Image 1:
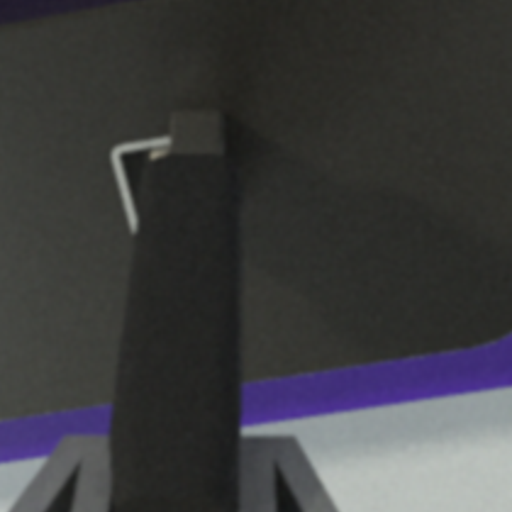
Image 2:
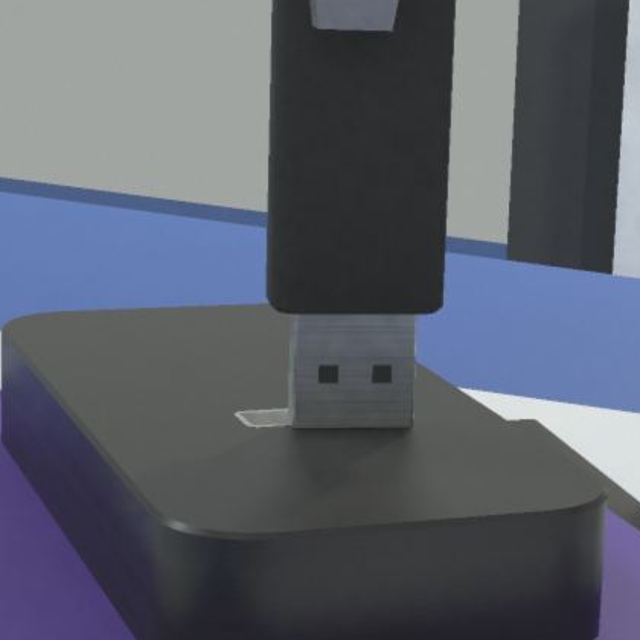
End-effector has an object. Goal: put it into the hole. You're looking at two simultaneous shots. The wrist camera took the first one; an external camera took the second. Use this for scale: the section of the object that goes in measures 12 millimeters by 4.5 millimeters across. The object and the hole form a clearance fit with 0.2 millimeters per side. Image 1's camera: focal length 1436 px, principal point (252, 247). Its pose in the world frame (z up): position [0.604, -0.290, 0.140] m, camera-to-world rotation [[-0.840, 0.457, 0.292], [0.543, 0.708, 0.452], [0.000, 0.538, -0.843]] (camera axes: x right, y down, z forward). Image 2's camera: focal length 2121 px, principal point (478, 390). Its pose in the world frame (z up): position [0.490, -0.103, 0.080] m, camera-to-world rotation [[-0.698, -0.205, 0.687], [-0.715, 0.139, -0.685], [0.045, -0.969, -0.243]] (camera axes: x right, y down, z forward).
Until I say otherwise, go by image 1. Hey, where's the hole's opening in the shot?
(159, 205)
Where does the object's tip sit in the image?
(198, 168)
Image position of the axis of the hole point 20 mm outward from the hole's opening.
(146, 331)
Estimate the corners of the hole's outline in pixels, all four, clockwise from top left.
(117, 152), (170, 142), (199, 256), (148, 264)
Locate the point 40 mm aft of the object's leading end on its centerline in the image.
(180, 458)
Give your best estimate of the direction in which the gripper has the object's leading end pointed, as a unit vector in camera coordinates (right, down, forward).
[0.00, -0.54, 0.84]
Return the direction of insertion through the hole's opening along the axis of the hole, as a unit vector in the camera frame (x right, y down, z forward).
[0.00, -0.54, 0.84]
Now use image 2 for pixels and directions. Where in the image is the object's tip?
(350, 424)
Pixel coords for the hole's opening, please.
(305, 416)
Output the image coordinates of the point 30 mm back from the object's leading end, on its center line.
(359, 122)
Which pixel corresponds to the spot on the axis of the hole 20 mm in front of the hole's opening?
(310, 220)
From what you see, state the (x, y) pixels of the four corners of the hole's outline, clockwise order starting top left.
(238, 413), (356, 406), (372, 419), (253, 426)
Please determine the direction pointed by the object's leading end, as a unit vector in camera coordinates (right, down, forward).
[-0.05, 0.97, 0.24]
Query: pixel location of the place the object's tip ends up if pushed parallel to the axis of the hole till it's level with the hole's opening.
(350, 425)
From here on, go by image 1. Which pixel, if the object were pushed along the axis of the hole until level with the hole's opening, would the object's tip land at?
(198, 168)
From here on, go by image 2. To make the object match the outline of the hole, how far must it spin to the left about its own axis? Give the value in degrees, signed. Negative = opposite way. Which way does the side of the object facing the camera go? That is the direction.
-11
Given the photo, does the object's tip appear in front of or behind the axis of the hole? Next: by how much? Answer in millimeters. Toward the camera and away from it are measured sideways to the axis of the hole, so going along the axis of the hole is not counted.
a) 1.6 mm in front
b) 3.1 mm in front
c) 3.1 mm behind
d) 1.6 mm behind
b
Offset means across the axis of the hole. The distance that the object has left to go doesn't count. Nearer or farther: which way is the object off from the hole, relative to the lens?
Nearer
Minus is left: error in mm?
4.5 mm
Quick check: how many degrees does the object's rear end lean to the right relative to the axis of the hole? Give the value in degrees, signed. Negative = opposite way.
0
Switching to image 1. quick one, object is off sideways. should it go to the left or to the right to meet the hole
to the left
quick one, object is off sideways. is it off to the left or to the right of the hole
to the right
